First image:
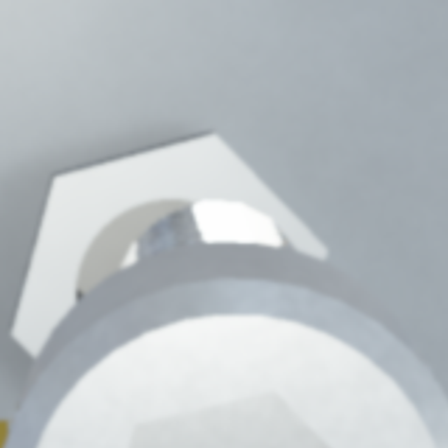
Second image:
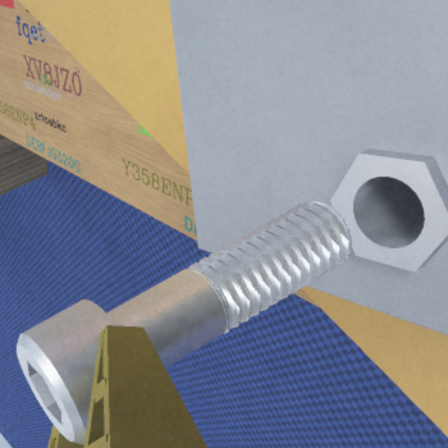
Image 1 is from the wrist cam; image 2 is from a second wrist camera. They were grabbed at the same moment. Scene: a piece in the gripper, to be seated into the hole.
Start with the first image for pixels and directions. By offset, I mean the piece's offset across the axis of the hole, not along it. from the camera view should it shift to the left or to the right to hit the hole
to the left
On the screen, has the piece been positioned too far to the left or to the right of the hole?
It has been positioned too far to the right.
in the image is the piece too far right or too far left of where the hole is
too far right
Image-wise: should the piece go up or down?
Down
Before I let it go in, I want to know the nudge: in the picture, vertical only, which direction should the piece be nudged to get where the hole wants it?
Down
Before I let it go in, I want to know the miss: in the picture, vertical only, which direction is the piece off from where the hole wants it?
Up
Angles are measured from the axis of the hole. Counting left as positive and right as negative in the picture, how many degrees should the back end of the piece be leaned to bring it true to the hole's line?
-6°
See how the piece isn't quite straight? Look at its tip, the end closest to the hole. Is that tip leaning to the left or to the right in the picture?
Right
